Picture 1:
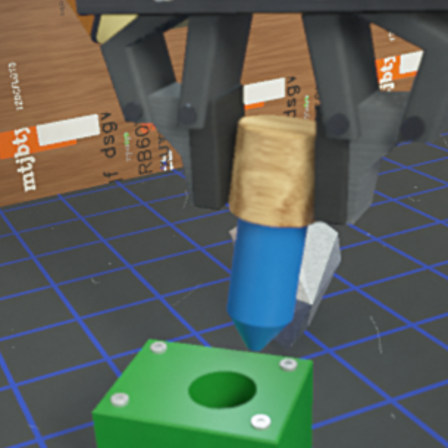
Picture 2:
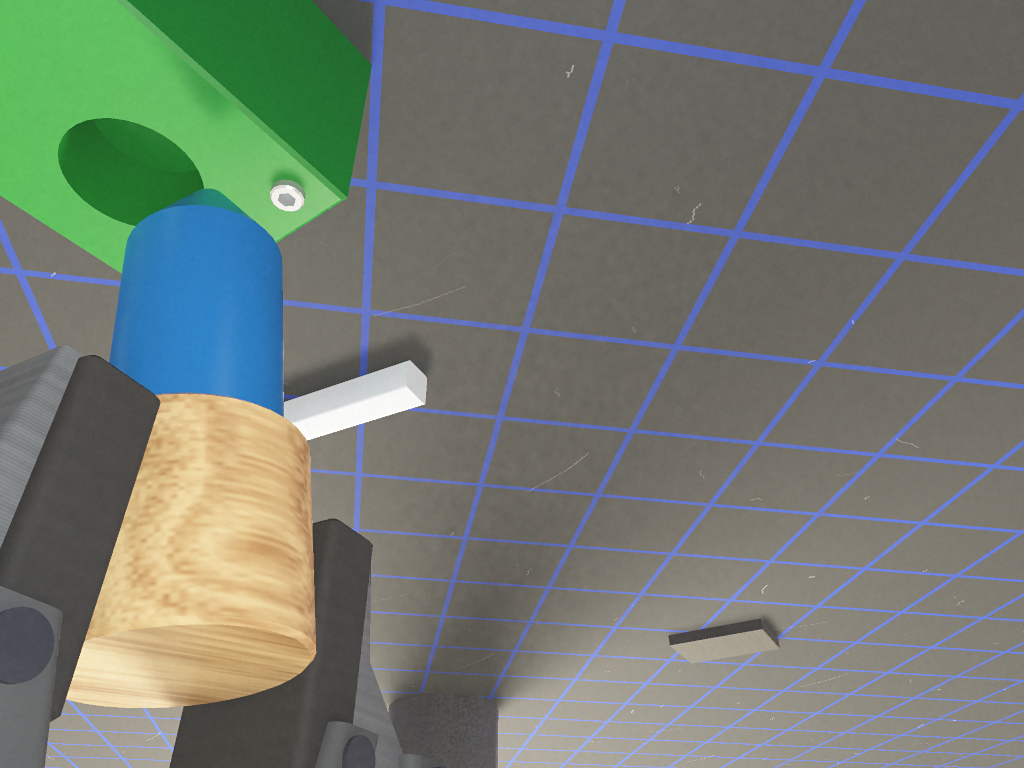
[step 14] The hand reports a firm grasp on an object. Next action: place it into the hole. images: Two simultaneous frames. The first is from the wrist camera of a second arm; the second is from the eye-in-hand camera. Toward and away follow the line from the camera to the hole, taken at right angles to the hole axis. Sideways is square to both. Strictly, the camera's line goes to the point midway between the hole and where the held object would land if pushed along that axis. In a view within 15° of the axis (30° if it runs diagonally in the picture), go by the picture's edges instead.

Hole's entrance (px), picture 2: [132, 177]
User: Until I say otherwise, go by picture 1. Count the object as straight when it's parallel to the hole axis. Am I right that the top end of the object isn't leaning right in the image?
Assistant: No
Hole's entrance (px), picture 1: [222, 389]
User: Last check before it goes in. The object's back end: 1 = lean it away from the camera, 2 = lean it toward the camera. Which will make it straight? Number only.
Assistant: 2
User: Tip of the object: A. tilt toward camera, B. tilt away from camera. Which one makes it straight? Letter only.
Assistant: B
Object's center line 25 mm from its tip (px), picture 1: [267, 259]
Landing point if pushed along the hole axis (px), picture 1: [255, 369]
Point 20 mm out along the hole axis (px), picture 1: [218, 322]
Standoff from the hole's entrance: 6.9 mm
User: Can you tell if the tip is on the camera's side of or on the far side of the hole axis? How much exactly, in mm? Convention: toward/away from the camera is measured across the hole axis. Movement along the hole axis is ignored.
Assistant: 8.9 mm to the far side
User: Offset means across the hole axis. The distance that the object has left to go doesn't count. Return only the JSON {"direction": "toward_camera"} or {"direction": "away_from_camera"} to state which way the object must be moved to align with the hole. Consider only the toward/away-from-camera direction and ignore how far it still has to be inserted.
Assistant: {"direction": "toward_camera"}
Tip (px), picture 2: [210, 200]
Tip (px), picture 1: [254, 347]
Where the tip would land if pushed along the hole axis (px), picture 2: [222, 165]
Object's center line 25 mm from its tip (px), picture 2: [200, 359]
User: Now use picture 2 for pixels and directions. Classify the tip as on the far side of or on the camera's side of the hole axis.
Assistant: Camera's side
